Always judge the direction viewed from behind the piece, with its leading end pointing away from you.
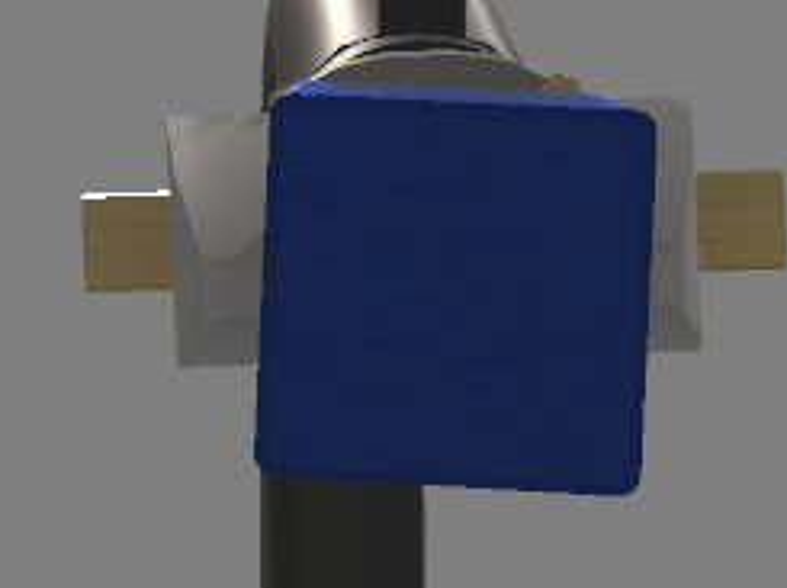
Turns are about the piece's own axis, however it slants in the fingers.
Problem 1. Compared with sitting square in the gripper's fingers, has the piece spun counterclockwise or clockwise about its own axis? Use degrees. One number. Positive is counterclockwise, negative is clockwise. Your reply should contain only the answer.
5
